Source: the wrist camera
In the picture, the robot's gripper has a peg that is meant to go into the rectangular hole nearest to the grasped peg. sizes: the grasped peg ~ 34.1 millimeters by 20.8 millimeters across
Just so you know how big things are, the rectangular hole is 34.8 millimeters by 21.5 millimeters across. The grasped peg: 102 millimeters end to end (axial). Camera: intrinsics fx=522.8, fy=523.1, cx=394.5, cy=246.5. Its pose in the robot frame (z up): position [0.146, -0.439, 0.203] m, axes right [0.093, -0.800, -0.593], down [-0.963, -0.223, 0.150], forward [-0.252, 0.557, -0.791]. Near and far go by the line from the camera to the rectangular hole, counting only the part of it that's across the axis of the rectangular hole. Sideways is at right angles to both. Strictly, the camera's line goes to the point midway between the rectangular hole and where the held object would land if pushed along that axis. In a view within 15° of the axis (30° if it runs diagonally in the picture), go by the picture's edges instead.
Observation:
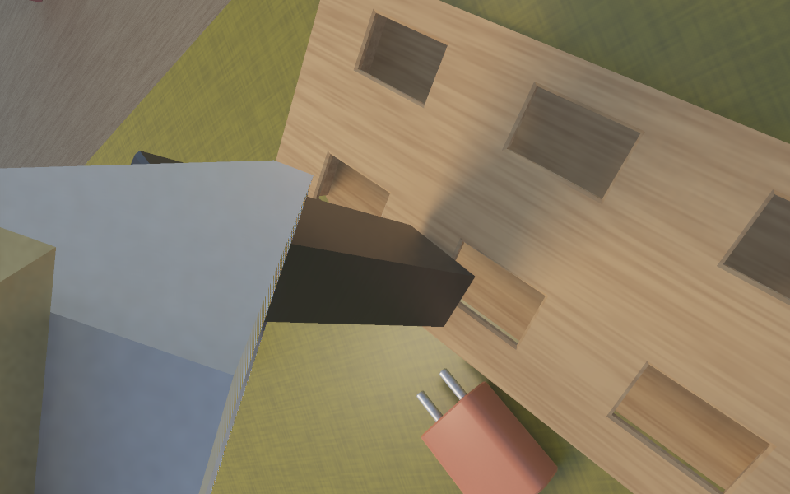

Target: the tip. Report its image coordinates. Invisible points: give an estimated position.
(428,274)
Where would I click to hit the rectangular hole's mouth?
(488,293)
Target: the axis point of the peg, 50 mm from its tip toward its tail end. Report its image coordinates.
(326,257)
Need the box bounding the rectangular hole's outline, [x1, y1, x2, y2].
[438, 241, 544, 346]
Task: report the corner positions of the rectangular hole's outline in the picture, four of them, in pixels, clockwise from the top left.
(461,241), (544,296), (515,346), (438,289)
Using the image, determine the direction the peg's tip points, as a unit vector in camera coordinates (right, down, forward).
[0.63, 0.13, 0.77]
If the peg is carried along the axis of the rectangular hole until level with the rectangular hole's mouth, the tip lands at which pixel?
(442,269)
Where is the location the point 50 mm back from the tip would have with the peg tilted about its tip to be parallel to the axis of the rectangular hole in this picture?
(331,308)
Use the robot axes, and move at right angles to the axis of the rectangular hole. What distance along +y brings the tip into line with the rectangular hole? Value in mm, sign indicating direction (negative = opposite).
-19.4
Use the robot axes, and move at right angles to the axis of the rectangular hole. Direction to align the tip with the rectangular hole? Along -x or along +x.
-x
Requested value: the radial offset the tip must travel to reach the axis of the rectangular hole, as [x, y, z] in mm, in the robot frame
[-3.8, -19.4, 0.0]
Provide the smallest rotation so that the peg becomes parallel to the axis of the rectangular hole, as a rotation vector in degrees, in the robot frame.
[6, -15, 0]
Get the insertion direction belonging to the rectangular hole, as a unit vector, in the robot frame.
[0.00, 0.00, -1.00]
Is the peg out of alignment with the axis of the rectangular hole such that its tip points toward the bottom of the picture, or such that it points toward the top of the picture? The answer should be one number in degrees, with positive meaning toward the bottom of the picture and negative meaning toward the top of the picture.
16
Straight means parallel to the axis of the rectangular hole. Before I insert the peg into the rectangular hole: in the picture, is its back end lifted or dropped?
Lifted
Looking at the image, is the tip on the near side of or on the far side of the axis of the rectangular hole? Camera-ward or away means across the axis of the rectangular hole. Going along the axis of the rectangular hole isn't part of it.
Far side
